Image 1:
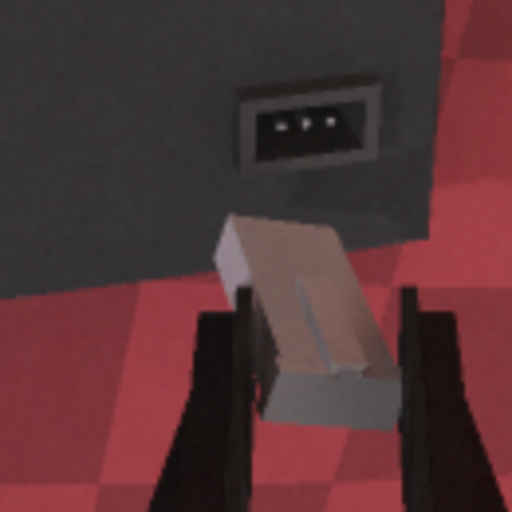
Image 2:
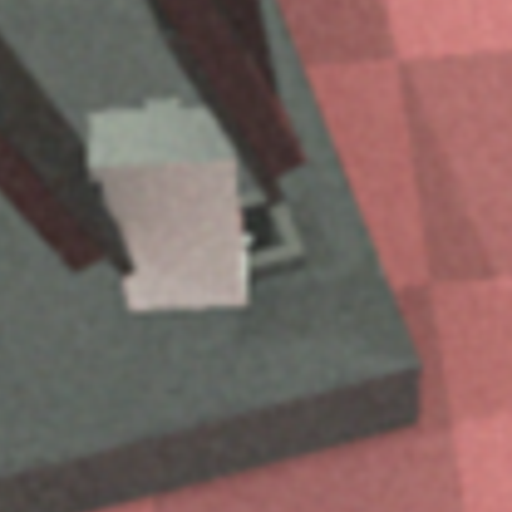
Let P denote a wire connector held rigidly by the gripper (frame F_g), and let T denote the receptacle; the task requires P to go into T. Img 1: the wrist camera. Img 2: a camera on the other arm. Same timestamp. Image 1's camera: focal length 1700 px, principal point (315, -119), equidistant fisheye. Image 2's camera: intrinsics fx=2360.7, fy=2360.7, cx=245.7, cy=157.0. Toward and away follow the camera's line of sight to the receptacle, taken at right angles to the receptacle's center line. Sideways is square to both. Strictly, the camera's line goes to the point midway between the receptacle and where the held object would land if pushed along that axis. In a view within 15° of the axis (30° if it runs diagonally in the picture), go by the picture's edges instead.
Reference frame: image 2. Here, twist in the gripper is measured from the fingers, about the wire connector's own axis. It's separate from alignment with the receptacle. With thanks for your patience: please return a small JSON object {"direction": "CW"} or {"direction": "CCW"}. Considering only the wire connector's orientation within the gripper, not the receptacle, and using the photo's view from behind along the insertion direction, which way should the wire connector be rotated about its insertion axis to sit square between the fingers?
{"direction": "CCW"}
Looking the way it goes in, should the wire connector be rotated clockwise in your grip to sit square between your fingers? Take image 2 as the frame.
No
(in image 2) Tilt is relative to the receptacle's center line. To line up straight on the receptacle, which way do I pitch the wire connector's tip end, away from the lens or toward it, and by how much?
Toward the lens, 2°
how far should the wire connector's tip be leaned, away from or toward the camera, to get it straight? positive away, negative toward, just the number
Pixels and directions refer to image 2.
-2°
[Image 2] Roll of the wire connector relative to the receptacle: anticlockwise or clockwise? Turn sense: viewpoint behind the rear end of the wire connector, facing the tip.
Clockwise
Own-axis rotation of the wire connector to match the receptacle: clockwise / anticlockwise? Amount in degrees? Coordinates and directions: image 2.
Anticlockwise, 16 deg
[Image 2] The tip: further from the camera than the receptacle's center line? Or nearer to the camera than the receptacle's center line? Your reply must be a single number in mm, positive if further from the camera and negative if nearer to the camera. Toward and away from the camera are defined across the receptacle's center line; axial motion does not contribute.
-9
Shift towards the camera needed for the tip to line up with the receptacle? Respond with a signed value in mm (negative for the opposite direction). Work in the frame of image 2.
-9
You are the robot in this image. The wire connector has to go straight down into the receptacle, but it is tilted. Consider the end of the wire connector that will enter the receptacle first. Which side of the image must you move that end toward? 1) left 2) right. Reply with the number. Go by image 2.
1
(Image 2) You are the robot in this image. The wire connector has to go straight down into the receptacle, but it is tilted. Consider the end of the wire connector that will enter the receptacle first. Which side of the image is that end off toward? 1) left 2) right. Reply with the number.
2
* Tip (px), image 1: (273, 241)
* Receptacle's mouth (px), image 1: (310, 131)
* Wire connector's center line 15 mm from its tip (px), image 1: (312, 338)
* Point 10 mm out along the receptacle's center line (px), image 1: (343, 185)
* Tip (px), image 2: (188, 285)
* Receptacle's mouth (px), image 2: (221, 237)
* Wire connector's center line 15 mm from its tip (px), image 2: (172, 194)
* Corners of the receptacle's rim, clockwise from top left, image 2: (158, 228), (268, 200), (285, 245), (173, 274)
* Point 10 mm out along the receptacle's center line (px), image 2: (217, 174)
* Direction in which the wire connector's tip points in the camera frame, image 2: [0.07, 0.56, 0.82]
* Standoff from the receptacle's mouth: 6 mm
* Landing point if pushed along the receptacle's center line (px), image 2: (191, 319)
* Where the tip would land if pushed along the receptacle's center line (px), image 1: (257, 209)
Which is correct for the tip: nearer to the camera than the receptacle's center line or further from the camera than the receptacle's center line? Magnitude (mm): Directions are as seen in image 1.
Further, 5 mm
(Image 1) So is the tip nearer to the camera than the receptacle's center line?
No
